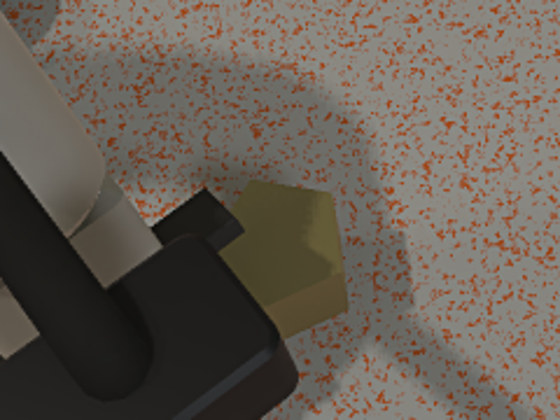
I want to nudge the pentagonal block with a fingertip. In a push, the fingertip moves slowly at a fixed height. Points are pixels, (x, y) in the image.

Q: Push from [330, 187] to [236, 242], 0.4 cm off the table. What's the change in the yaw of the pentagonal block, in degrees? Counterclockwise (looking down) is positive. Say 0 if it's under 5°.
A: 33
